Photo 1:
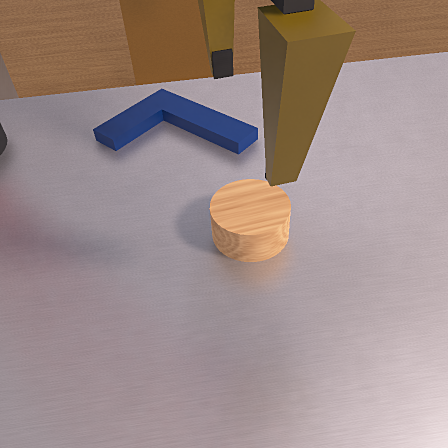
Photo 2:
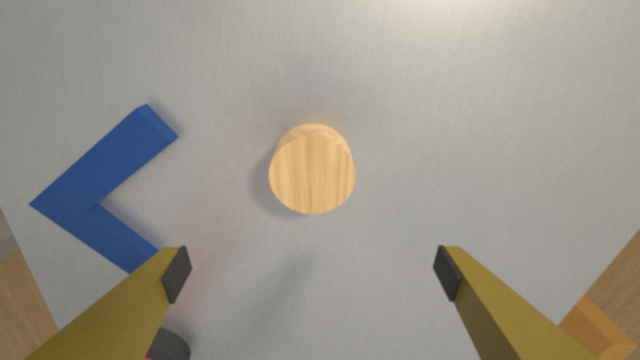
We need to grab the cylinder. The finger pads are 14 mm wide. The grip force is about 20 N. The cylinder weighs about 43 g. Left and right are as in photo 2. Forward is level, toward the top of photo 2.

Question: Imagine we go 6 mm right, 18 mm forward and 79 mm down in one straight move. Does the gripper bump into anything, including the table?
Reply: No.
